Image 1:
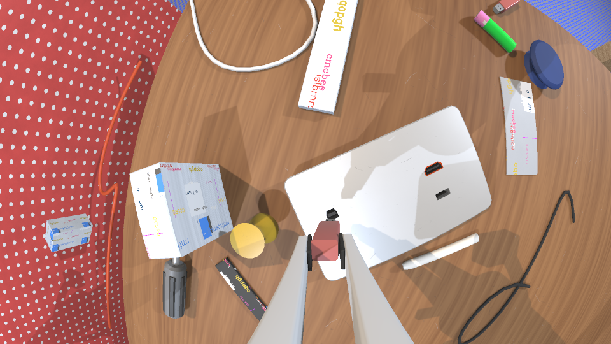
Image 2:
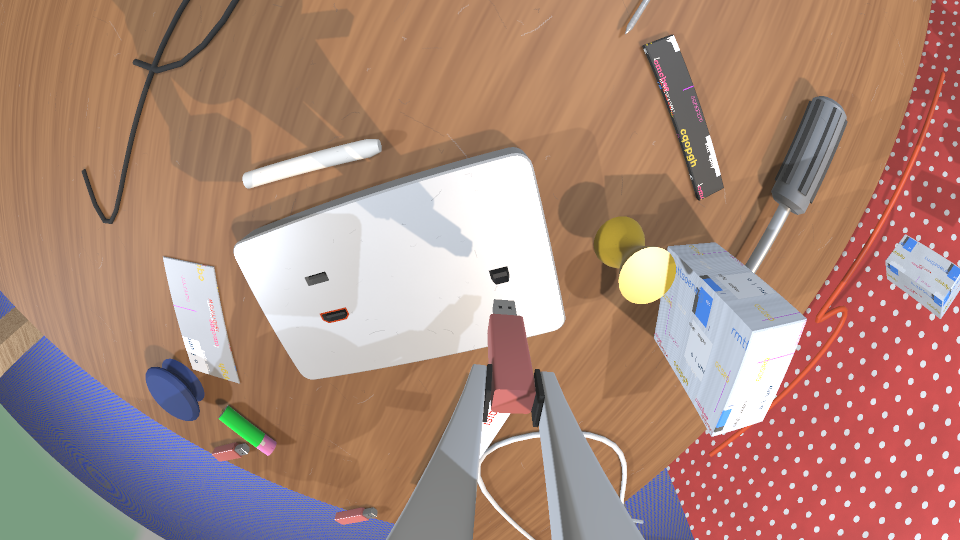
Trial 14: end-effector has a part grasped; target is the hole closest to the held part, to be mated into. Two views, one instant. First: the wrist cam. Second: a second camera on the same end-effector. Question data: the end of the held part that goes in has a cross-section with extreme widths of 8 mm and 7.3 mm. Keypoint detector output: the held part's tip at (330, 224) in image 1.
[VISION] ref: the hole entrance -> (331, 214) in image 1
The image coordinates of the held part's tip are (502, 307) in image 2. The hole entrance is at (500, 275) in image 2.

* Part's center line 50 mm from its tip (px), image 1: (324, 250)
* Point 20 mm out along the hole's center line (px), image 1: (330, 220)
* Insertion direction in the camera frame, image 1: [0.14, 0.00, 0.99]
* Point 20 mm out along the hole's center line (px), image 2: (502, 298)
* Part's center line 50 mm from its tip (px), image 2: (513, 401)
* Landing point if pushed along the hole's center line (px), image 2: (499, 274)
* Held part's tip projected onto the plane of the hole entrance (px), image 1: (332, 215)
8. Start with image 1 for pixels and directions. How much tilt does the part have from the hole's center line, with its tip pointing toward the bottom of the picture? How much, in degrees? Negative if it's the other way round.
0
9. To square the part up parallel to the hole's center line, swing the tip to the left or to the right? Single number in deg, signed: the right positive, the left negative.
0
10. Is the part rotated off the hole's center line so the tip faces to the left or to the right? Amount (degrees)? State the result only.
0°
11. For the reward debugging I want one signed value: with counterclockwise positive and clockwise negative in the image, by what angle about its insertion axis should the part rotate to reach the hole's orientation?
21°
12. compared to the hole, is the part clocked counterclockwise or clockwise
clockwise
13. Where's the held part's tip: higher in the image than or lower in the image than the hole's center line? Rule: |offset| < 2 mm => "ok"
ok
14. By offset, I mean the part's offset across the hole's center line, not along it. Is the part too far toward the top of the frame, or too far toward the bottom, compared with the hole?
Too far toward the bottom
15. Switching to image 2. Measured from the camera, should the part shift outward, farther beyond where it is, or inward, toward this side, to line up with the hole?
Outward
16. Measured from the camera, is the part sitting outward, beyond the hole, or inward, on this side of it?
Inward
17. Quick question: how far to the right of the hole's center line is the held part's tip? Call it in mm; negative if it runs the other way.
0
